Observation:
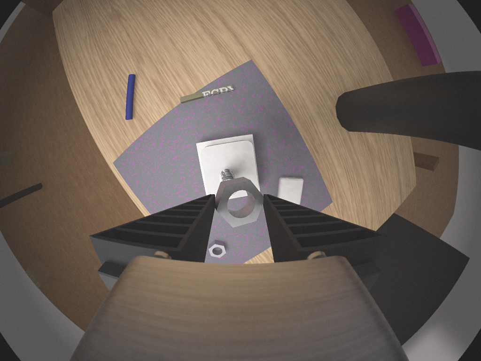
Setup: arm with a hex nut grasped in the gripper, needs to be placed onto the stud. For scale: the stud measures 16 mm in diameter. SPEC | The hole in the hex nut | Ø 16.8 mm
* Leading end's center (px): (235, 198)
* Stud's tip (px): (229, 187)
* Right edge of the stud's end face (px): (237, 185)
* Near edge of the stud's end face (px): (227, 179)
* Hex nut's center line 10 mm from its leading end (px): (239, 202)
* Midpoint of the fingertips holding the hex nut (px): (239, 199)
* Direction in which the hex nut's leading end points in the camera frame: [-0.28, -0.16, 0.94]
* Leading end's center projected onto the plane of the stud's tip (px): (230, 181)
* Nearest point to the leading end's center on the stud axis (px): (233, 205)
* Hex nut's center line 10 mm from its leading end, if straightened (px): (236, 204)
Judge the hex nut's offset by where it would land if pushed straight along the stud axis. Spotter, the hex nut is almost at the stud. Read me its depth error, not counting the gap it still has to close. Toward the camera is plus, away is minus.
+5 mm
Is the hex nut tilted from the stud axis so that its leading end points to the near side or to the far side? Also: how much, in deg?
Far side, 2.2 degrees
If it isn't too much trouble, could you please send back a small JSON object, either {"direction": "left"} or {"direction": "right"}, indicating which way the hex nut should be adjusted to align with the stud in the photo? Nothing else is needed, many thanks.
{"direction": "left"}
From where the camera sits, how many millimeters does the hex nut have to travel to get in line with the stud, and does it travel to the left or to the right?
2 mm, to the left
